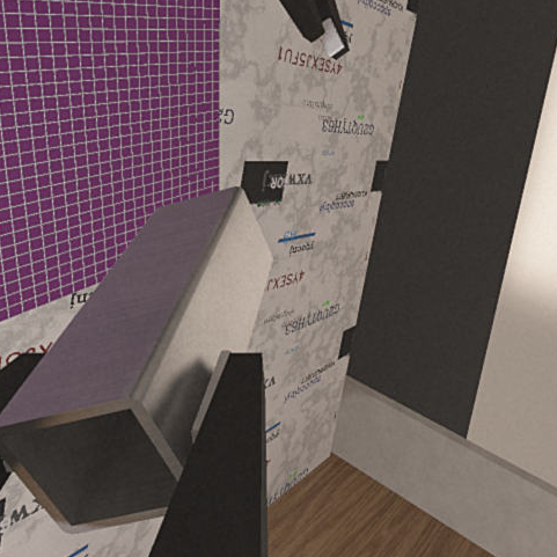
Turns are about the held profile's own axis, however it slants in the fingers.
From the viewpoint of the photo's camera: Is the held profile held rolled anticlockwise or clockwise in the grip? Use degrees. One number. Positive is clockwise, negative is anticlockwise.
-16
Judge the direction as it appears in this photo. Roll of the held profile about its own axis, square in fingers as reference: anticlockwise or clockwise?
anticlockwise
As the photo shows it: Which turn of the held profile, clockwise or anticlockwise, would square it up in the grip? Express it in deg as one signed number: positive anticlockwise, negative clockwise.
-16
